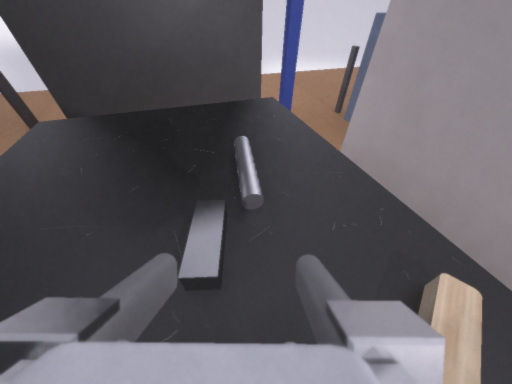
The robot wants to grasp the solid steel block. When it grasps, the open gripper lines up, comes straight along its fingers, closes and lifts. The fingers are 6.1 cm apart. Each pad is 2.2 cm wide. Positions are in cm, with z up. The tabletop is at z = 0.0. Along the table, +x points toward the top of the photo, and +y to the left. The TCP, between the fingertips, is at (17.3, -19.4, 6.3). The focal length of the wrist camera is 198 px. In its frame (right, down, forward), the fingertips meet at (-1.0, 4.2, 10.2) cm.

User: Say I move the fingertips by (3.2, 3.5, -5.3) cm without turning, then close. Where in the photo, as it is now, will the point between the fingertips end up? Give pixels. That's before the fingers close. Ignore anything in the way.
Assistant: (199, 265)

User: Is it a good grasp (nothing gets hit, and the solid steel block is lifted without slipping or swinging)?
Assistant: Yes

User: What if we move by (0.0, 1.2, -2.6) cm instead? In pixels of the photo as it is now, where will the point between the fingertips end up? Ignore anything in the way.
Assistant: (218, 293)

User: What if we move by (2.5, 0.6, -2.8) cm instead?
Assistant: (232, 256)

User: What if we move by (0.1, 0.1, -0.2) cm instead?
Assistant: (235, 273)

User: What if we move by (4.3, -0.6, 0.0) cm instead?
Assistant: (250, 211)

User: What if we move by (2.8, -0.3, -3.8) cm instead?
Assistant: (246, 260)

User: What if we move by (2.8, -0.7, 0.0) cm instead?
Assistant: (250, 229)

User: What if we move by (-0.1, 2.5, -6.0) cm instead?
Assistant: (206, 314)

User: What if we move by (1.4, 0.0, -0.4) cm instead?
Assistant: (238, 253)
